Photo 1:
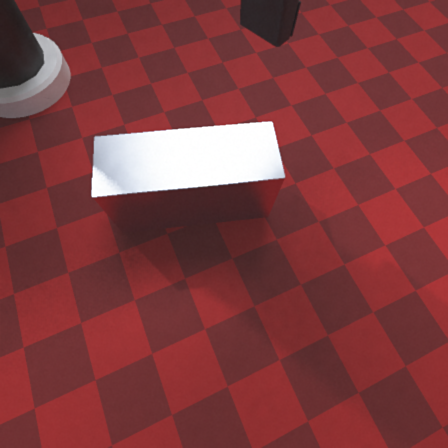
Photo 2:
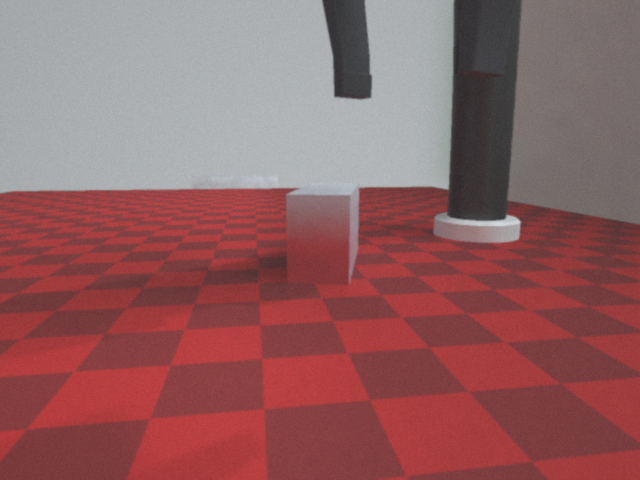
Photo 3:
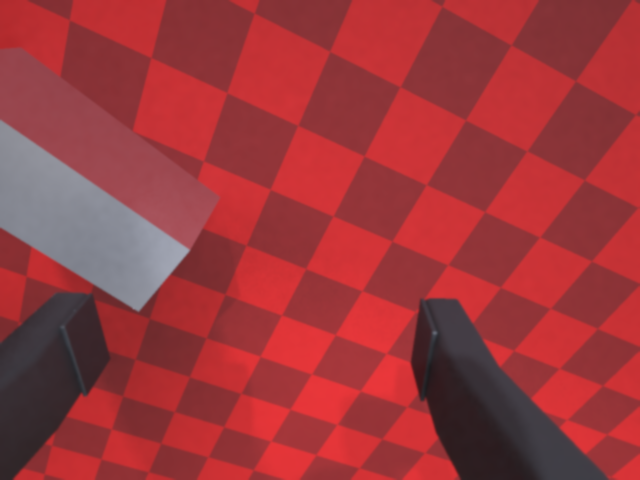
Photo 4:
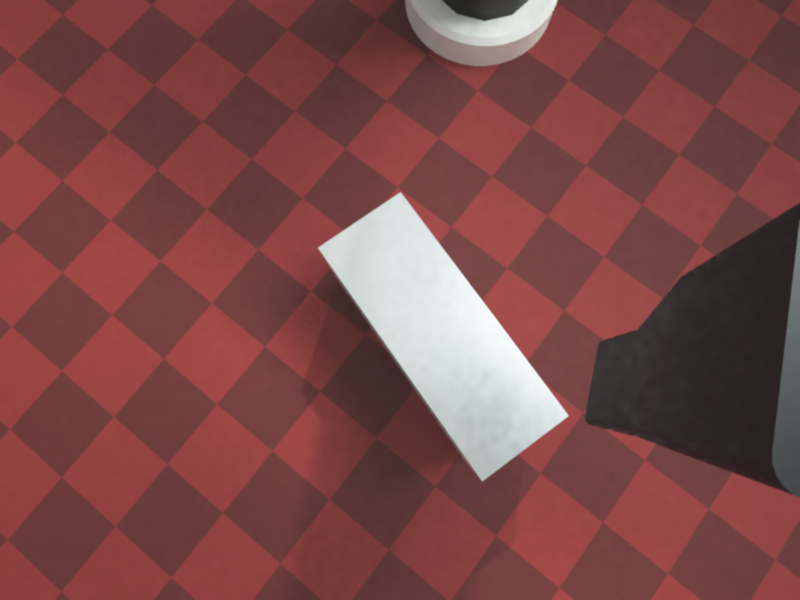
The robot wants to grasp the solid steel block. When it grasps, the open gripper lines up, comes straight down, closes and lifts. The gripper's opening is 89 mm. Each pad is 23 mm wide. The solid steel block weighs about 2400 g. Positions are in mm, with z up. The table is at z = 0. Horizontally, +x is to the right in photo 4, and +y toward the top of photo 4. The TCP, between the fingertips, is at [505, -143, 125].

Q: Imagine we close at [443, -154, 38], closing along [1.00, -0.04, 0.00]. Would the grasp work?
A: No.
